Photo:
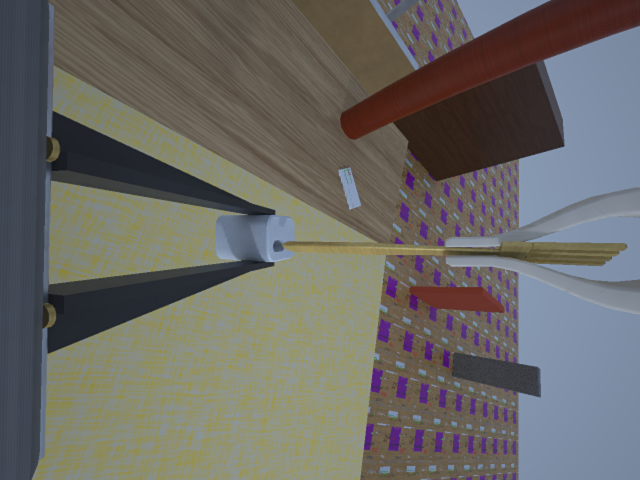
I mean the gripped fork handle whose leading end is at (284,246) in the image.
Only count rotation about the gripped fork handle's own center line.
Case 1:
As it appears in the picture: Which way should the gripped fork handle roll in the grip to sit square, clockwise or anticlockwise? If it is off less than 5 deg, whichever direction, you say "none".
anticlockwise
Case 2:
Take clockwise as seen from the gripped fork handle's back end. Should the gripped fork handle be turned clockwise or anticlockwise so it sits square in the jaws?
anticlockwise
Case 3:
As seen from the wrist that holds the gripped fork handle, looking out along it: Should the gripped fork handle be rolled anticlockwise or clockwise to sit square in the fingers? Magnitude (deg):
27 deg anticlockwise
